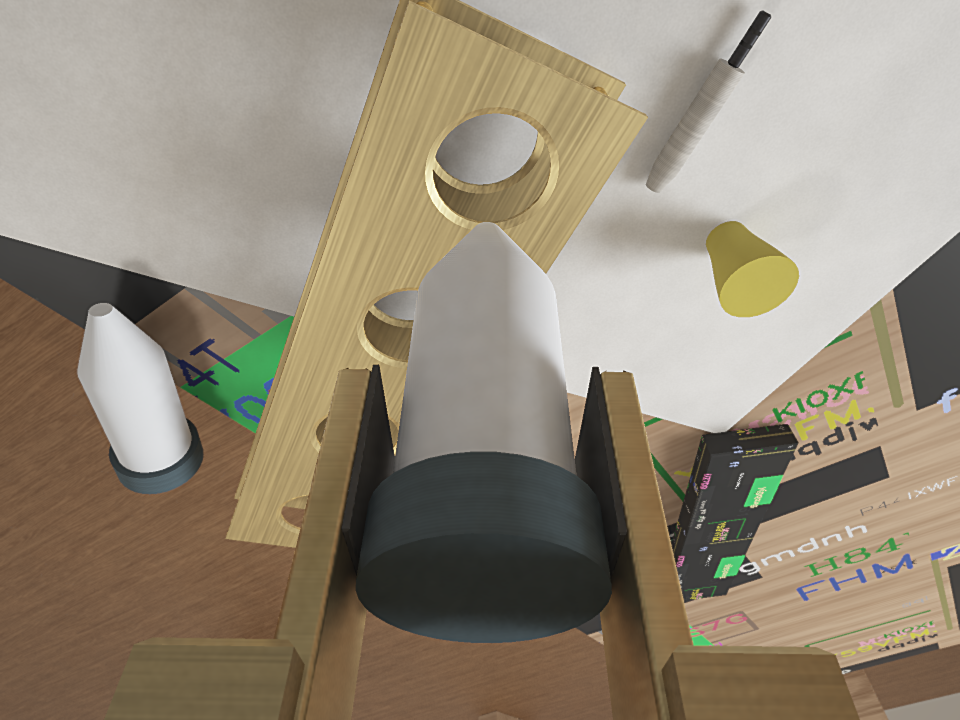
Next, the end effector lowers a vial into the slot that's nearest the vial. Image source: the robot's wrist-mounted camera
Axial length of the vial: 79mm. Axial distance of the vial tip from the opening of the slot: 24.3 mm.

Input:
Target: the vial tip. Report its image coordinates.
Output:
[486, 235]
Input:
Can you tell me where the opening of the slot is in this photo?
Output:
[492, 174]
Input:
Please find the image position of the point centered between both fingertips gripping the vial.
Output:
[485, 415]
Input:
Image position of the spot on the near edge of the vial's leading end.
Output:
[484, 222]
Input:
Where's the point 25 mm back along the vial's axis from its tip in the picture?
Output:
[486, 311]
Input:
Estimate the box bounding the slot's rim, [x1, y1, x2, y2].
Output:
[432, 115, 550, 225]
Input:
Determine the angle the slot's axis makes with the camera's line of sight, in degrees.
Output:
29 degrees
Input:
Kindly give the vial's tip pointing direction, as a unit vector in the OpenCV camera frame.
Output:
[0.01, -0.71, 0.70]
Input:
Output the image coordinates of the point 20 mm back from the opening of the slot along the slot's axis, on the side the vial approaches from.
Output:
[502, 219]
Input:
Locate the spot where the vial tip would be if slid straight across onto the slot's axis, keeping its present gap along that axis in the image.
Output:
[504, 230]
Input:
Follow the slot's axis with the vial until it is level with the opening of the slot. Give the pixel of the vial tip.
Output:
[476, 178]
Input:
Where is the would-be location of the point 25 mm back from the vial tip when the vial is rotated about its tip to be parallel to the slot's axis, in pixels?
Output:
[500, 310]
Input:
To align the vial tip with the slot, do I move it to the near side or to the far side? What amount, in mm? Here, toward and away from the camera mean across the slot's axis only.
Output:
Near side, 0.3 mm
